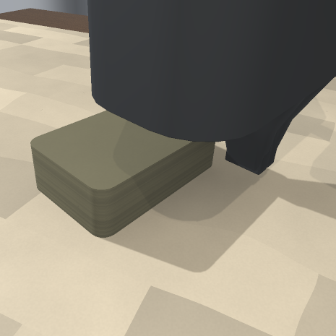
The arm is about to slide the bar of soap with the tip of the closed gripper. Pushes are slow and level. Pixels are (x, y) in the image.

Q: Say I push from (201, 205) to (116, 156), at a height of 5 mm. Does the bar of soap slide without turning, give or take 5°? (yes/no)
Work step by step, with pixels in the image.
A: In the image, it goes mostly left.
The center of mass is at (130, 153). Projected to the push's height, it's at (129, 163).
The push's line passes through the center of mass.
Pushing left, through the center of mass, slides it with almost no turn.
Answer: yes
